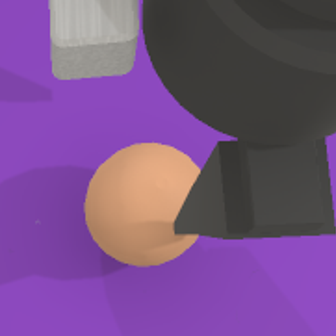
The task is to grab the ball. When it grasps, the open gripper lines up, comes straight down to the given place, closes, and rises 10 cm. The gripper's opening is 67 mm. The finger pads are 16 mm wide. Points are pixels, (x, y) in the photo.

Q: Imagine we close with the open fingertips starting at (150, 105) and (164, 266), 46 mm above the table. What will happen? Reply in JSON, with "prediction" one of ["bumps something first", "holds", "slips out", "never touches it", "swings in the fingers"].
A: {"prediction": "slips out"}
